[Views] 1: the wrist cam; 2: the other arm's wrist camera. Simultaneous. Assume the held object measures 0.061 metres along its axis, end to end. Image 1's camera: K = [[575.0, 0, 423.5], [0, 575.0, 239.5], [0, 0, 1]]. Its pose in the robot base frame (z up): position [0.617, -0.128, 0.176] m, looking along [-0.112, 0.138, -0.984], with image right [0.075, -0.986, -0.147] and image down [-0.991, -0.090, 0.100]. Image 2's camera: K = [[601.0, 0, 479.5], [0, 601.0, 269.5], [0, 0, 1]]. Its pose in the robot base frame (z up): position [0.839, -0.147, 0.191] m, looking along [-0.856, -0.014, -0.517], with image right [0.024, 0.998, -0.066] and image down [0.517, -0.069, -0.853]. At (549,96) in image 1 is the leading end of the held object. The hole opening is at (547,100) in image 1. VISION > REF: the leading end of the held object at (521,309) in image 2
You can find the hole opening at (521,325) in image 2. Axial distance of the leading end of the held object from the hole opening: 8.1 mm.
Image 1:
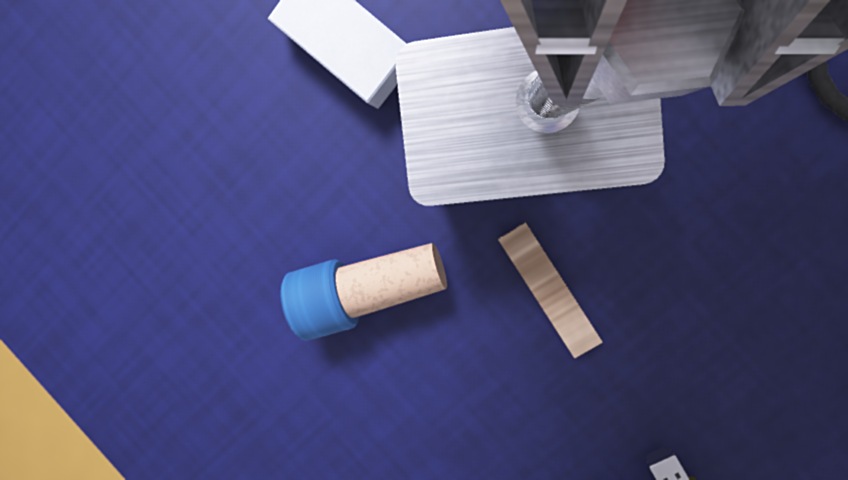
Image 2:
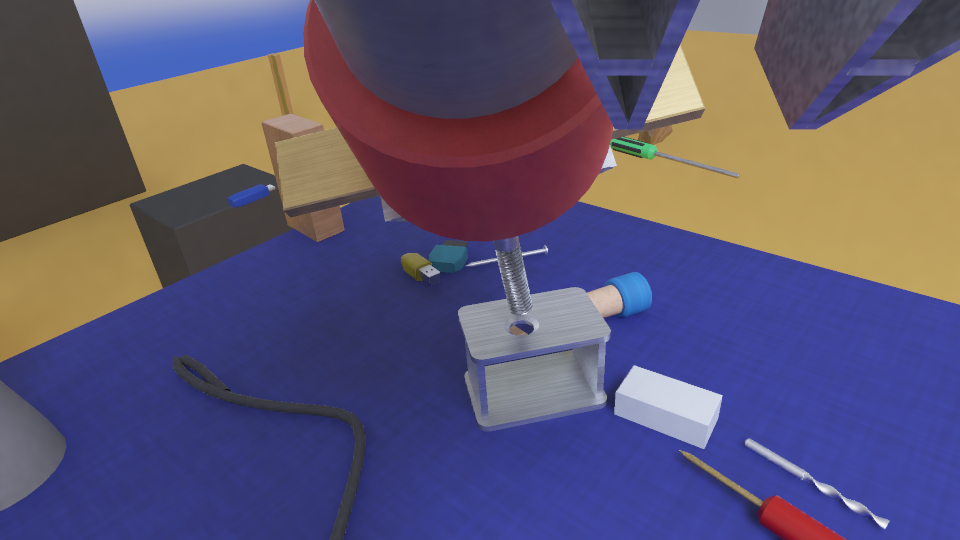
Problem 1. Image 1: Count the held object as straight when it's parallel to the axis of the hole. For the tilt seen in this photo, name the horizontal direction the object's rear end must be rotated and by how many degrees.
Left, 8°
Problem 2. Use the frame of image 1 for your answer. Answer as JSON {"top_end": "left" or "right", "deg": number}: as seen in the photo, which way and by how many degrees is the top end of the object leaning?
{"top_end": "right", "deg": 8}
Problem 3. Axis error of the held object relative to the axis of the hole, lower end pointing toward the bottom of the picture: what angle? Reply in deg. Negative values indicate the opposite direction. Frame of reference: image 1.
0
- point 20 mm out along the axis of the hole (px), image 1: (554,86)
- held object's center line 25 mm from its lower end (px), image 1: (581,75)
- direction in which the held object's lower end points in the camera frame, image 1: [0.00, -0.11, 0.99]
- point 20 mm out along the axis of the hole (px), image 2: (520,285)
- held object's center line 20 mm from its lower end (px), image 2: (512,268)
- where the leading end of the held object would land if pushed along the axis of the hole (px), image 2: (521,324)
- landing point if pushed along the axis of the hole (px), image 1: (547,101)
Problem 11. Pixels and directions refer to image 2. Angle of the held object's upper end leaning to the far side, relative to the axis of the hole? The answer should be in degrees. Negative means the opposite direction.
-1
